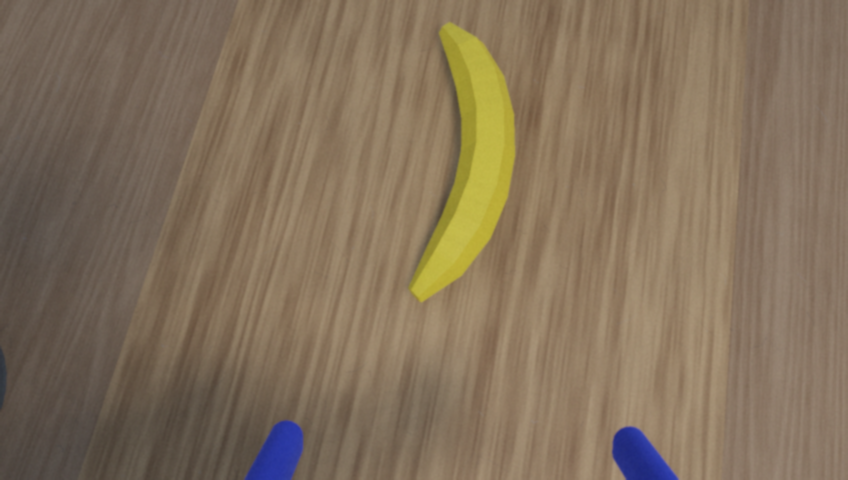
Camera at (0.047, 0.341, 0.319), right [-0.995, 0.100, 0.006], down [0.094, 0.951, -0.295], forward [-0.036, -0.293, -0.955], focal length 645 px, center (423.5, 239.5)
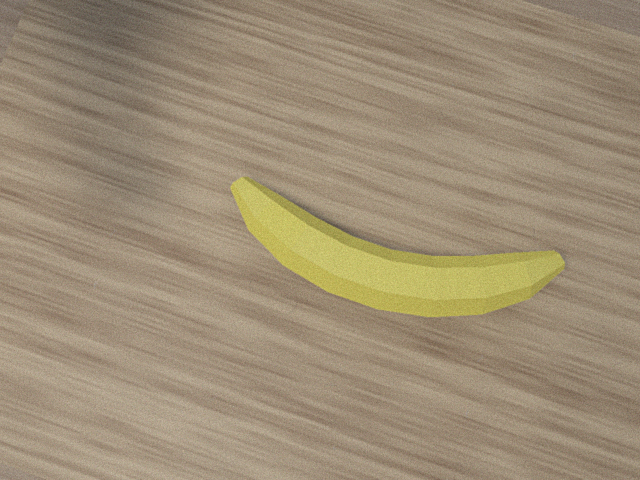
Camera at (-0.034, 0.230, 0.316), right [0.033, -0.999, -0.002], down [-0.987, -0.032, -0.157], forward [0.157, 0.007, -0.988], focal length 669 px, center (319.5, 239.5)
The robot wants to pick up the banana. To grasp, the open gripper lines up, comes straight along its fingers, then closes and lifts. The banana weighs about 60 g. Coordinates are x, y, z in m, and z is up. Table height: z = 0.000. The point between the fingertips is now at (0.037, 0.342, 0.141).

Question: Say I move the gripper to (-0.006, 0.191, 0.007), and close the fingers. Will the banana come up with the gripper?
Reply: Yes

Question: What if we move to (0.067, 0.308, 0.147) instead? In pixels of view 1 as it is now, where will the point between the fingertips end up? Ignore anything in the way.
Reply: (333, 318)

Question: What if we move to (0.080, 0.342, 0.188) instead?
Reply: (250, 464)

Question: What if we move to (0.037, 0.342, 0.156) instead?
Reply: (460, 437)

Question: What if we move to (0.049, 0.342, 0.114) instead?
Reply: (413, 444)

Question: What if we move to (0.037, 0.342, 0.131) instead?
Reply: (455, 440)

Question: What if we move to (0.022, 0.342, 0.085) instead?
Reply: (490, 435)

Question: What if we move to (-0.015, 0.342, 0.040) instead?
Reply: (567, 427)
